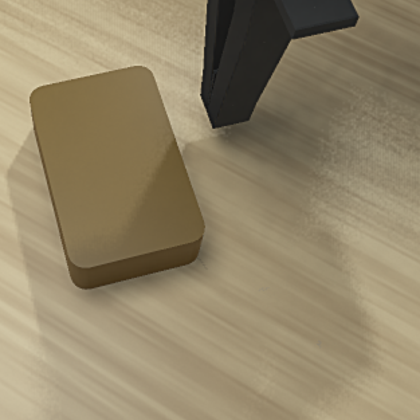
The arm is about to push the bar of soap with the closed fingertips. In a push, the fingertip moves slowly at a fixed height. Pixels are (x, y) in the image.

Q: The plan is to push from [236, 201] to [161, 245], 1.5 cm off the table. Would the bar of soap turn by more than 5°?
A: Yes.
